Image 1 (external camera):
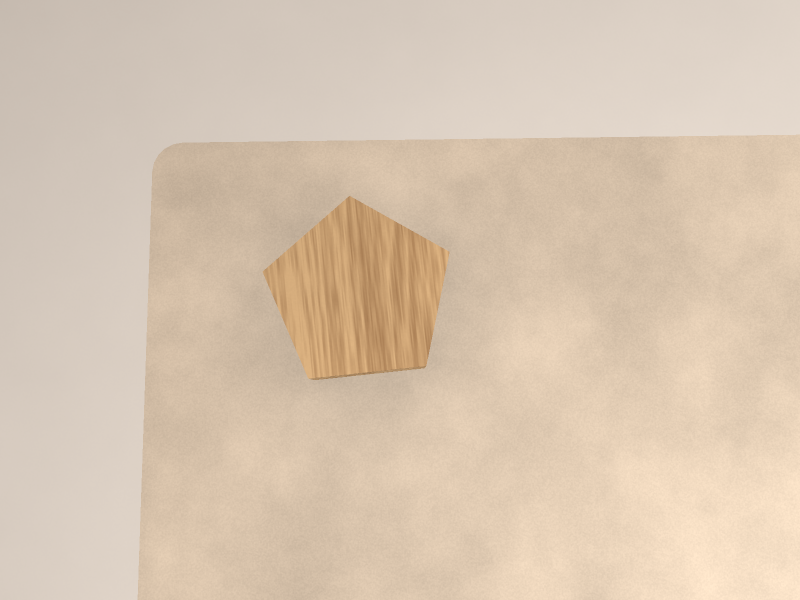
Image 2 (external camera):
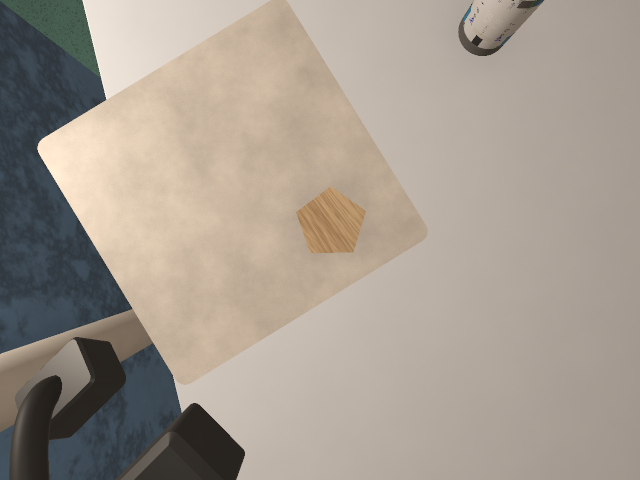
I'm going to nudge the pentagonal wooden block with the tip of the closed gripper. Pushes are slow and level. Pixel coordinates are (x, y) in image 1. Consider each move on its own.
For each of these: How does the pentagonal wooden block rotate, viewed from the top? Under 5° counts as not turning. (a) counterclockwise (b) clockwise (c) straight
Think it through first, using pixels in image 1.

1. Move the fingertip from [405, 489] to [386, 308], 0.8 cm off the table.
Center of mass: [360, 295]
Looking along the push, its line passes 1.0 cm right of the center of mass.
Pushing on the right turns it counterclockwise.
Answer: a

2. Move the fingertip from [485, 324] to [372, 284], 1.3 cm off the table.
Center of mass: [360, 295]
Looking along the push, its line passes 0.6 cm right of the center of mass.
Pushing on the right turns it counterclockwise.
Answer: a
